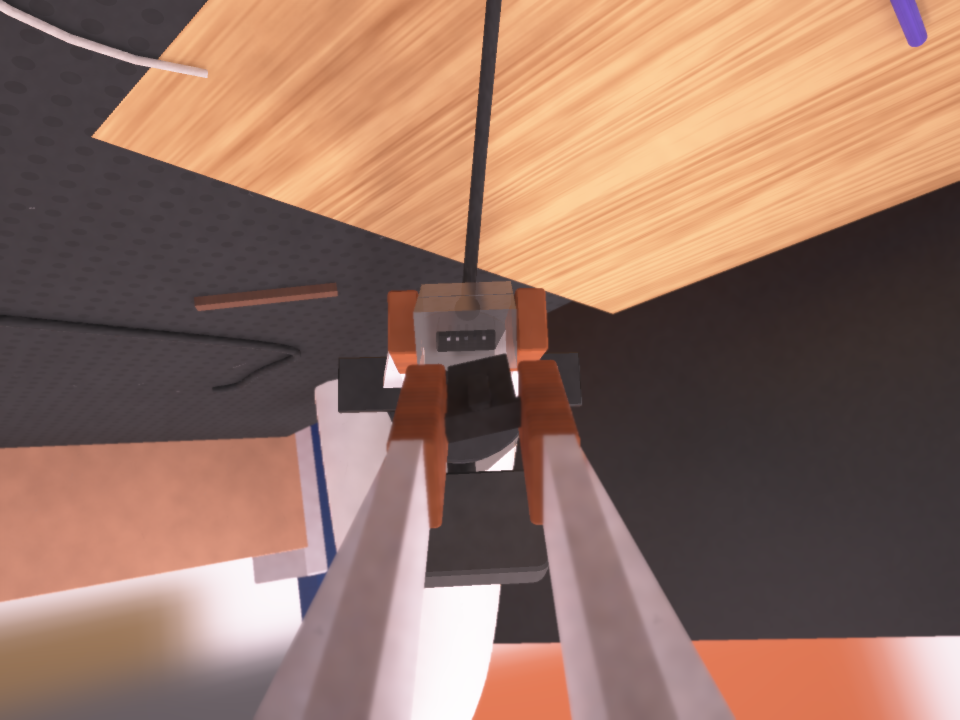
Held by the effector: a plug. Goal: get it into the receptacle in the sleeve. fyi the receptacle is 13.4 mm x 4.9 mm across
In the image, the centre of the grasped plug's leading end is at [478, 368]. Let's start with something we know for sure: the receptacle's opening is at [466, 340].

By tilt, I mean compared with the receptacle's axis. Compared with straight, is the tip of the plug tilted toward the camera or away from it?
The tip is tilted 2° away from the camera.
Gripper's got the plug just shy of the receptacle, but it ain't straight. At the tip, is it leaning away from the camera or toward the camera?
Away
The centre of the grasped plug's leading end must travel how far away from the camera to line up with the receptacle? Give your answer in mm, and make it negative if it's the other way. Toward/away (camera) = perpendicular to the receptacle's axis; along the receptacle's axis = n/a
-4
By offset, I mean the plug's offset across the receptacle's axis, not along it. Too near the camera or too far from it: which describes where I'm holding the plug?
Too far from it.
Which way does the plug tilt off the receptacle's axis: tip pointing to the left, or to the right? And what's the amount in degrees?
2° left
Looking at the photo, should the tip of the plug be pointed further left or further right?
It should be pointed further right.
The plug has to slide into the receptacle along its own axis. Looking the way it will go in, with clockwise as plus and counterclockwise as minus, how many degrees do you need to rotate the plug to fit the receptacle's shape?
+11°
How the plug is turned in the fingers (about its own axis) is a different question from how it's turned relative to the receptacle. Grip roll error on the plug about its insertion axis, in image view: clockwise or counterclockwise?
counterclockwise
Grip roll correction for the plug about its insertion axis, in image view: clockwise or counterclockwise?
clockwise
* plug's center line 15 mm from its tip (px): [481, 396]
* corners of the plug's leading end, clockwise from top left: [447, 365], [506, 352], [510, 371], [452, 384]
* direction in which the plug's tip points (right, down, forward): [-0.04, -0.35, 0.94]
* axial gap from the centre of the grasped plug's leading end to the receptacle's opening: 7 mm
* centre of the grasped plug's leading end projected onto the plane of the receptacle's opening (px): [478, 356]
